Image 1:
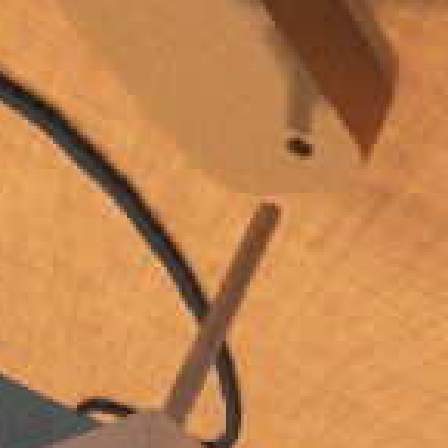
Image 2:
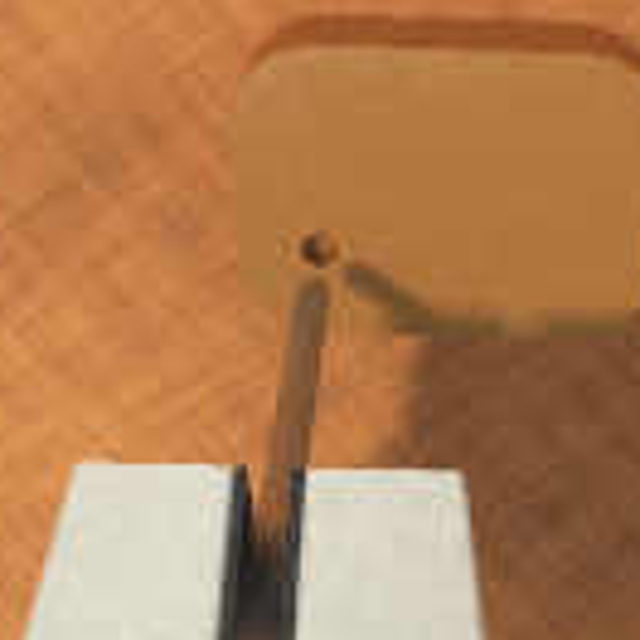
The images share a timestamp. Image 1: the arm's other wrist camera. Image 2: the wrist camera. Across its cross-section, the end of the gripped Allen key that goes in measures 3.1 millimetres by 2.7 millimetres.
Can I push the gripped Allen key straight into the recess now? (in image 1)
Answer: Yes. It's lined up and straight, so guide it straight in.
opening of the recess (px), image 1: (299, 148)
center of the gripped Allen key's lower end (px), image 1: (271, 208)
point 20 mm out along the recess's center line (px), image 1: (235, 285)
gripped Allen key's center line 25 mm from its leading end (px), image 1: (186, 390)
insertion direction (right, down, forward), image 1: [0.37, -0.87, 0.31]
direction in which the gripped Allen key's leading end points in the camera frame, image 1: [0.37, -0.87, 0.31]
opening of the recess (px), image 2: (320, 251)
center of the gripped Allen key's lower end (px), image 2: (314, 291)
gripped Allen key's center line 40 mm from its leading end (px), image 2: (273, 546)
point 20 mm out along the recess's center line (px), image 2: (305, 348)
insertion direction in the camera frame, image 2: [-0.02, -0.50, 0.87]
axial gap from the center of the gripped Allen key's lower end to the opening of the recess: 9.0 mm
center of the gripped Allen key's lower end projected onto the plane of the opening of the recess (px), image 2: (320, 250)
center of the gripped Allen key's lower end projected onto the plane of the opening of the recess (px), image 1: (299, 148)
